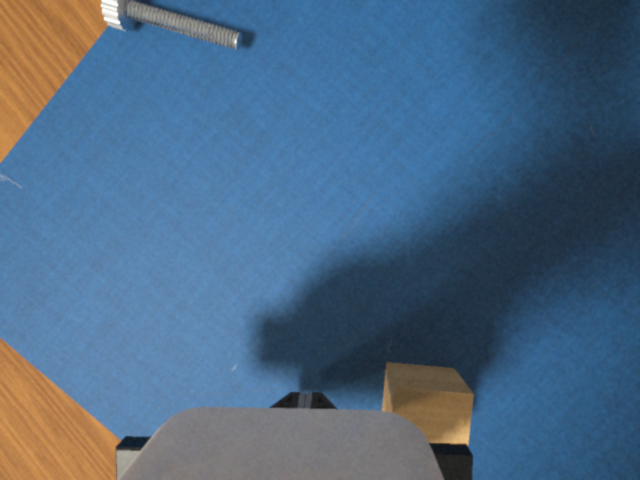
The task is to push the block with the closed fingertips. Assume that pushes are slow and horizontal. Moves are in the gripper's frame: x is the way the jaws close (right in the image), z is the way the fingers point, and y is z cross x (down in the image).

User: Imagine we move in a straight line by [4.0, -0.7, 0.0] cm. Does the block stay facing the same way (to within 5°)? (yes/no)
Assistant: no
